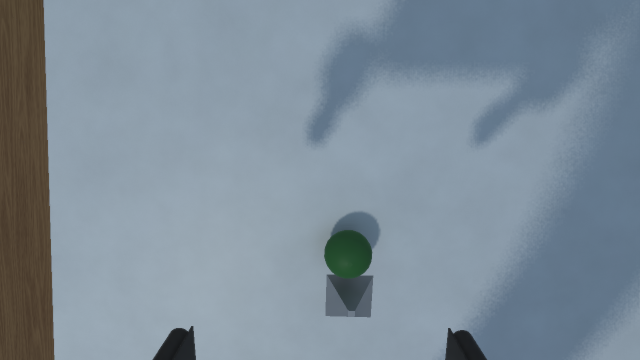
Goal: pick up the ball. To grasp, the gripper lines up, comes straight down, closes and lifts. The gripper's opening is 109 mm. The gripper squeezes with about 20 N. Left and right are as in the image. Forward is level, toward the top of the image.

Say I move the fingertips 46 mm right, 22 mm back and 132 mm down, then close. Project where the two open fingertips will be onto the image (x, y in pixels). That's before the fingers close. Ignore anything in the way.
(310, 259) and (444, 259)

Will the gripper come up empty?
No.

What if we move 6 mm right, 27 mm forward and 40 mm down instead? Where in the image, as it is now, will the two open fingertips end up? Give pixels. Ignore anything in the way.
(229, 248) and (436, 249)

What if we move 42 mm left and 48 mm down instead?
(150, 286) and (343, 288)
